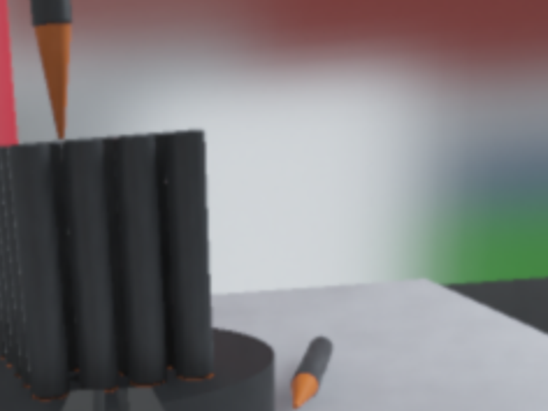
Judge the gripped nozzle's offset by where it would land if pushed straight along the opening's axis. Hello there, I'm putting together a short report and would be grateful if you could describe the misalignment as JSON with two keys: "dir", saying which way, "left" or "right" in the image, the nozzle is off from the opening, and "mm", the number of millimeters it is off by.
{"dir": "left", "mm": 3}
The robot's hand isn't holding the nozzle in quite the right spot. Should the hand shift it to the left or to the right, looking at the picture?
It should shift it to the right.
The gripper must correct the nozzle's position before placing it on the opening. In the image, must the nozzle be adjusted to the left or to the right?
To the right
